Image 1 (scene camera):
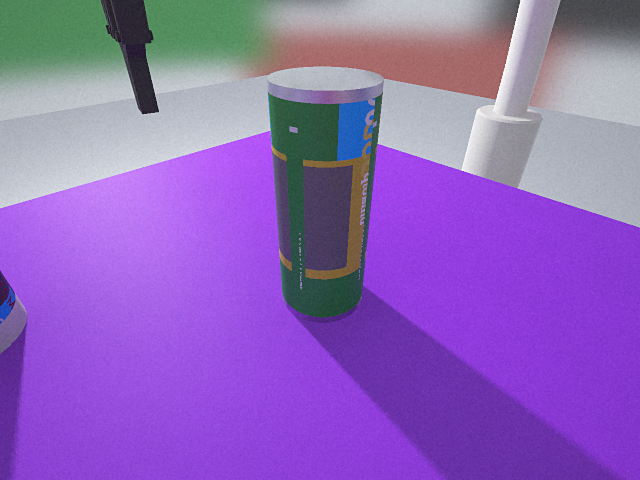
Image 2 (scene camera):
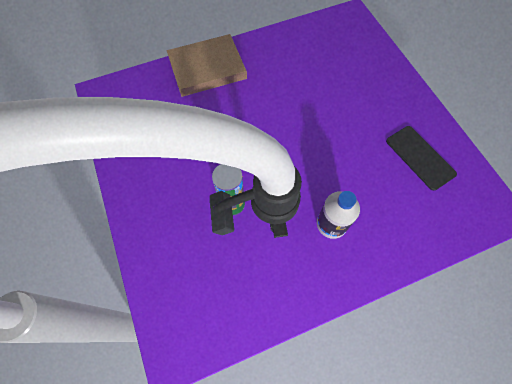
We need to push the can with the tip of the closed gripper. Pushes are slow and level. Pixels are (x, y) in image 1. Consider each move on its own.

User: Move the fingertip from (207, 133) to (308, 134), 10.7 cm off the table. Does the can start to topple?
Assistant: Yes.

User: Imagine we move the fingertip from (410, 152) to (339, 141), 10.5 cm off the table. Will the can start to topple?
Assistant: Yes.
